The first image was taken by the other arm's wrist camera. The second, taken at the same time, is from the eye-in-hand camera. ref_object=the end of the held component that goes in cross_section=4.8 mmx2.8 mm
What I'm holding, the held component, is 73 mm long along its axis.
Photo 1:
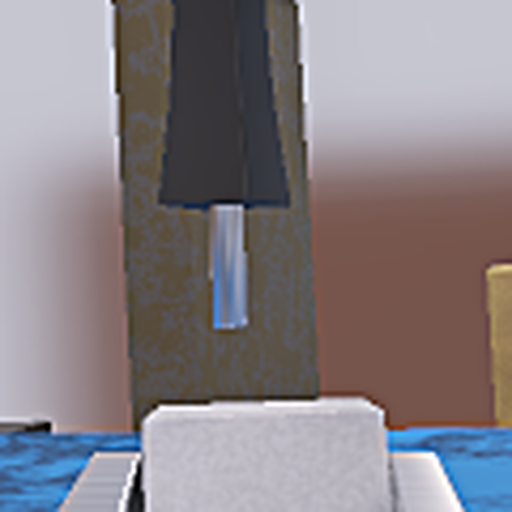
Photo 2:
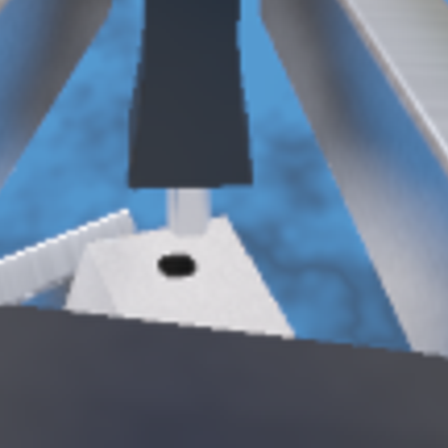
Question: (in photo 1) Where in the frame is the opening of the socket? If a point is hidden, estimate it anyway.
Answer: (208, 420)
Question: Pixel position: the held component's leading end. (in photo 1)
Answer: (230, 327)
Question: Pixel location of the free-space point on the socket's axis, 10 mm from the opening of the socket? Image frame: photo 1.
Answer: (204, 329)
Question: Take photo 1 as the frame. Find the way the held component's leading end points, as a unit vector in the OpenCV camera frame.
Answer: [0.04, 1.00, -0.09]
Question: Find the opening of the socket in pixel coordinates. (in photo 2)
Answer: (177, 265)
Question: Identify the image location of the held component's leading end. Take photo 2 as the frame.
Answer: (188, 227)
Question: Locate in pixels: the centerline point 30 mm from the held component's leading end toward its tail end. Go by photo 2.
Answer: (190, 36)
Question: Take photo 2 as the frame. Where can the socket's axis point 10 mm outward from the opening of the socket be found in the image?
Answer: (200, 201)
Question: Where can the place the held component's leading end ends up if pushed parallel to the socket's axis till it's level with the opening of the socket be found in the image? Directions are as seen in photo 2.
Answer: (166, 287)
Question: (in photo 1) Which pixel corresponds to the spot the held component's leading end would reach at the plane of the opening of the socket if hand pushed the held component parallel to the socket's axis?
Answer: (234, 413)
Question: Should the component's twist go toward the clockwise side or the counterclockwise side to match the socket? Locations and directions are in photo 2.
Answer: counterclockwise
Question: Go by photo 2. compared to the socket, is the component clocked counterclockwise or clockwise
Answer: clockwise
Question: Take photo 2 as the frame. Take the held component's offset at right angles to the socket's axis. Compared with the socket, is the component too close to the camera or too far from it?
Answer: Too close
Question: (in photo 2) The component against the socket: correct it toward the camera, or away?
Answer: away
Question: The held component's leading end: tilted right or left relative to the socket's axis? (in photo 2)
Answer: right
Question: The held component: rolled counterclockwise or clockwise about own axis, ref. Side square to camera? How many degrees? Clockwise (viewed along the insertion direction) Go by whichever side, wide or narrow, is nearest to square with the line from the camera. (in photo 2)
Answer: Unclear from this view: probably between 7° clockwise and 26° counterclockwise. I'd look again from closer, or from another side.
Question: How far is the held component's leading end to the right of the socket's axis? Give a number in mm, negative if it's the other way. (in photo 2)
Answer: -0.3
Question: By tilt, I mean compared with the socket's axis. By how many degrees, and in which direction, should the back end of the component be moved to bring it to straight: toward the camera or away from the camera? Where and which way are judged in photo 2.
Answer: 12°, away from the camera
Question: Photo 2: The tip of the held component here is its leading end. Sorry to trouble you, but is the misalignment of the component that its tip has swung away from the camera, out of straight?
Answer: Yes
